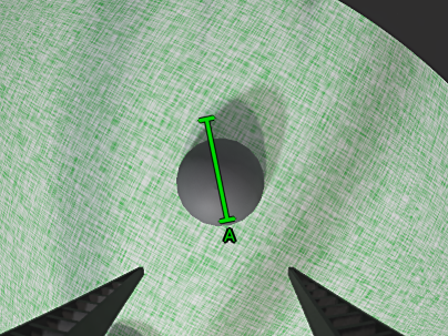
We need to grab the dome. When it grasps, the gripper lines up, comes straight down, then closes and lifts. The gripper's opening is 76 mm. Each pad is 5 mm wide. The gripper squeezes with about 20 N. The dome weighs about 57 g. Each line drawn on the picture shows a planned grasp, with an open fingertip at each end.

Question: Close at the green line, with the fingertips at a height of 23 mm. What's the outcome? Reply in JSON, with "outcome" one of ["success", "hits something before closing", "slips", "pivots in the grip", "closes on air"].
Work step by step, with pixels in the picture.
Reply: Open fingertips: (206, 119) and (227, 220)
Way in: a finger hits the dome at (227, 220).
Answer: {"outcome": "hits something before closing"}
